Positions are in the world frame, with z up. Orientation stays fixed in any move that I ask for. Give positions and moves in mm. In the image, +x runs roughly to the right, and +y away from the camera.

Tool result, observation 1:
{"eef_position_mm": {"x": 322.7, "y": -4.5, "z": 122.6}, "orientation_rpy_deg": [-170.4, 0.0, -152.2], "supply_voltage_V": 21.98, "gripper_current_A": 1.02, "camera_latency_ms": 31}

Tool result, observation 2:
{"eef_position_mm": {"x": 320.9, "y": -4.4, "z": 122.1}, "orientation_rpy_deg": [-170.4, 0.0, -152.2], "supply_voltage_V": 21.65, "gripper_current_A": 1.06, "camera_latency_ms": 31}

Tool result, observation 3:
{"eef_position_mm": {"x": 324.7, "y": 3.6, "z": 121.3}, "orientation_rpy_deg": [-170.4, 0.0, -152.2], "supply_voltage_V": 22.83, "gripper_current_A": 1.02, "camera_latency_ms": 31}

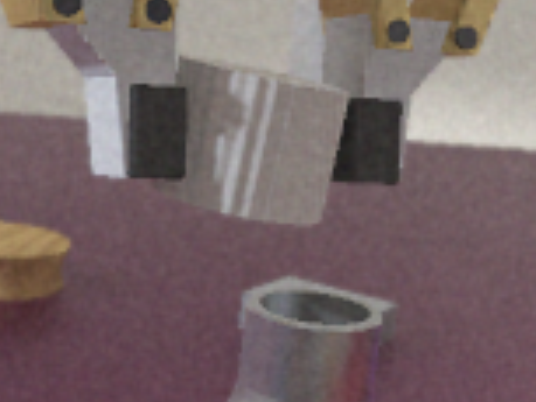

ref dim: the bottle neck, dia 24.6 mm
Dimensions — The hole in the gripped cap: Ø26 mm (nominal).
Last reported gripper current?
1.02 A
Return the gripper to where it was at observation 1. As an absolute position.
{"x": 322.7, "y": -4.5, "z": 122.6}
